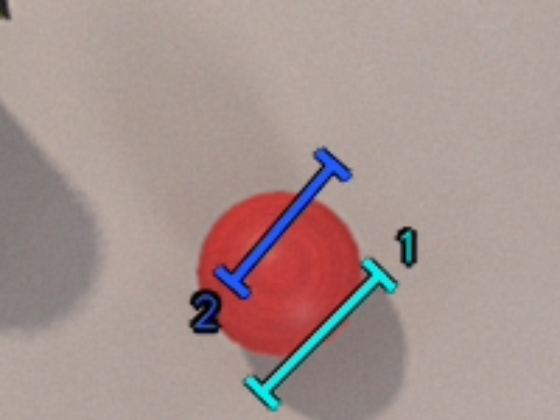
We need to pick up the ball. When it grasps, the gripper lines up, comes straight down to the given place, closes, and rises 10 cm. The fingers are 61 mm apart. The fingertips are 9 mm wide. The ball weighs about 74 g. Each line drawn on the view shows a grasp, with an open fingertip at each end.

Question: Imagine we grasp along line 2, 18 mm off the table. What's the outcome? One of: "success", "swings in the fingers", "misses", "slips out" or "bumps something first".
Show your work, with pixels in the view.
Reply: Open fingertips: [232, 282] and [332, 164]
Way in: a finger hits the ball at [234, 283].
Answer: bumps something first
